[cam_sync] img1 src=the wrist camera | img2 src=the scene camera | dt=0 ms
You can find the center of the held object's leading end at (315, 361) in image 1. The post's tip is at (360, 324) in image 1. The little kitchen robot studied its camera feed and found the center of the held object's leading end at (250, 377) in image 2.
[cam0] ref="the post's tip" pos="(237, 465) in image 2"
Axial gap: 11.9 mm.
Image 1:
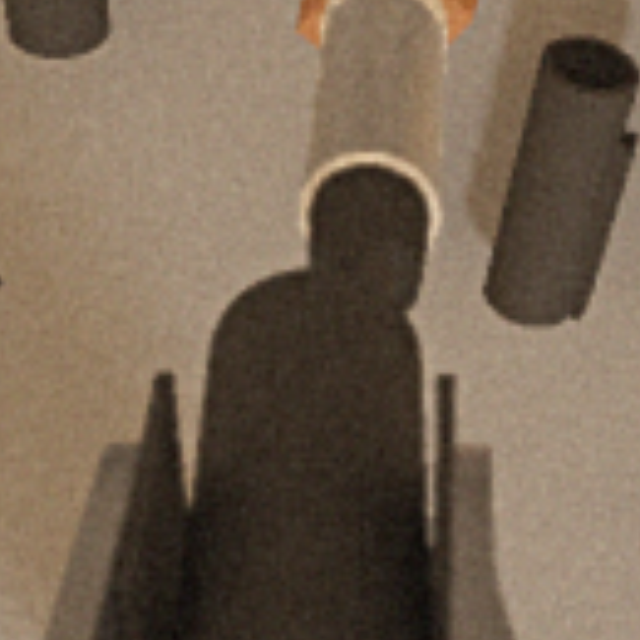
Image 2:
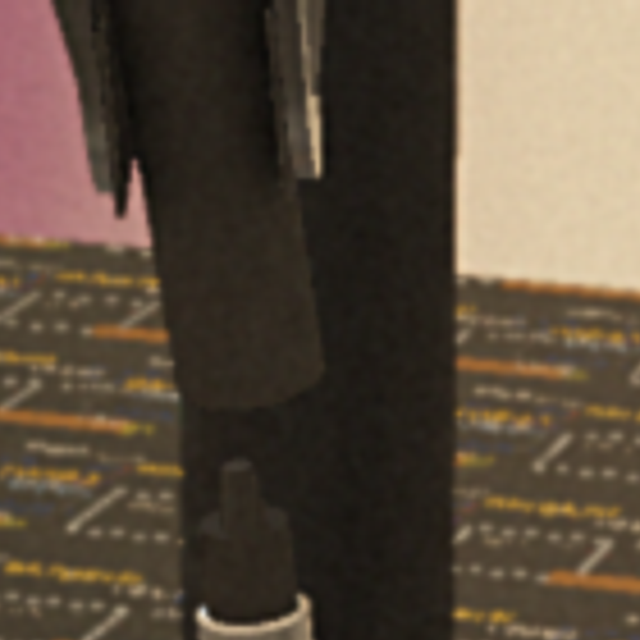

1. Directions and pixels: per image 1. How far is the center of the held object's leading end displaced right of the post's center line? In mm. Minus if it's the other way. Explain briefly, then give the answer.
Leading end at (315, 361), post at (360, 324)
Gap along the axis ≈ 11.9 mm
Pushed straight on, it lands at (324, 277)
Its miss has a component of 40.3 px left
Scale that way ≈ 12.23 px/mm
Offset = 40.3 / 12.23 = 3.3 mm
Answer: -3.3
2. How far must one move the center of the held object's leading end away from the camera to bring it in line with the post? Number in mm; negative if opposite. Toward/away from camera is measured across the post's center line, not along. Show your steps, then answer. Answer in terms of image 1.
Image 1: leading end at (315, 361), post at (360, 324)
Image 2: leading end at (250, 377), post at (237, 465)
Let g be the gap along the axis, d the offset away from image 1's camera, and s the offset to the right in image 1
s ≈ -3.3 mm
In image 1 it looks 3.1 mm out along the axis: 0.56 g + 0.83 d + 0.01 s = 3.1
In image 2 it looks 9.2 mm out along the axis: 0.93 g + 0.37 d + 0.07 s = 9.2
Solving: g = 11.8 mm, d = -4.2 mm
Answer: 4.2
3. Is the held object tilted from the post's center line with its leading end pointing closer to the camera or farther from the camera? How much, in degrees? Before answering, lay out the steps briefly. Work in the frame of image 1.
If it were straight, the held object would be seen about 35° from end-on
It's seen about 30° from end-on
Its rear end leans 35 - 30 = 5° closer to the camera, so its leading end points farther from the camera
Answer: 5 degrees farther
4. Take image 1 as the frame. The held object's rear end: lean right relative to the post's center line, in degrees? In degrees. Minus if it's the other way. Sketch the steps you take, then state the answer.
Leading end at (315, 361)
30 mm back along its center line: (307, 593)
If it were straight, that would be at (287, 623)
The difference has a component of 17.0 px right
At about 15.37 px/mm, that's 17.0 / 15.37 = 1.1 mm
Its rear end leans asin(1.1 / 30) = 2° that way, so its leading end points left
Answer: 2
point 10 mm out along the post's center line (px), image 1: (355, 395)
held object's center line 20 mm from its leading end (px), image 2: (222, 208)
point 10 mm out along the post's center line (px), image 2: (227, 380)
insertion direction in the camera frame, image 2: [0.08, 0.86, 0.50]
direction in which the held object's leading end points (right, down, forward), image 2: [0.13, 0.81, 0.57]
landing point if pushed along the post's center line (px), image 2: (260, 479)
